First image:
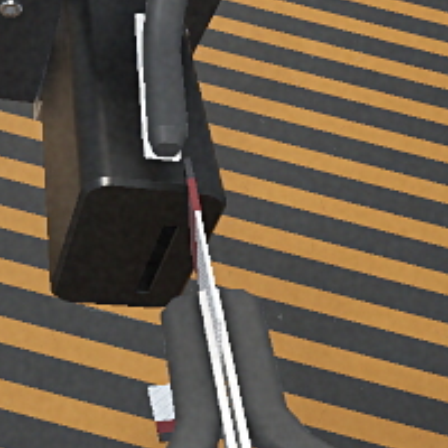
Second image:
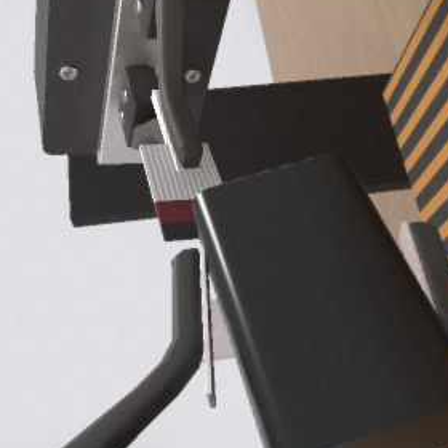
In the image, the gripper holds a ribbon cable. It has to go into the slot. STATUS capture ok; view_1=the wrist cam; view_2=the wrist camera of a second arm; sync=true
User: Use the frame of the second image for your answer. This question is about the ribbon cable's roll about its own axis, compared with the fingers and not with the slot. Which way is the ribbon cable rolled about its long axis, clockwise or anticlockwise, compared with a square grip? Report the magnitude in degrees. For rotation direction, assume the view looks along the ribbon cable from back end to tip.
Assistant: 0°
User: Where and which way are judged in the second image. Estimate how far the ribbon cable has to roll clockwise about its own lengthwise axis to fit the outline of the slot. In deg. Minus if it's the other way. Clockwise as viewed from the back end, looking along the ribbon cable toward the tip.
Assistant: 20
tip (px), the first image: (188, 195)
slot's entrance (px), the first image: (156, 261)
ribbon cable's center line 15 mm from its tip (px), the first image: (204, 275)
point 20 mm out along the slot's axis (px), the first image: (172, 367)
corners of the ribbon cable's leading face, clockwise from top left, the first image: (183, 158), (190, 157), (193, 229), (187, 230)
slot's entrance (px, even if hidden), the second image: (281, 215)
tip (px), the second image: (203, 237)
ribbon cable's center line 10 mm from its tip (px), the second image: (191, 200)
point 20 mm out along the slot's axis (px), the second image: (252, 149)
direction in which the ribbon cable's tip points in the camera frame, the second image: [0.29, 0.69, -0.66]
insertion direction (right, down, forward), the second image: [0.29, 0.69, -0.66]
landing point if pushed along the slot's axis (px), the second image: (203, 238)
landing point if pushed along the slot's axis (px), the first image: (188, 193)
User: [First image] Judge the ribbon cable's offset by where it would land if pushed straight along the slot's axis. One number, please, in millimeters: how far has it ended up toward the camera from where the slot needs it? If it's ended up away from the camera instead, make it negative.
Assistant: +15 mm
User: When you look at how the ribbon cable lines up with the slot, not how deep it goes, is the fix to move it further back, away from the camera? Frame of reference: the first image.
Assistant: Yes
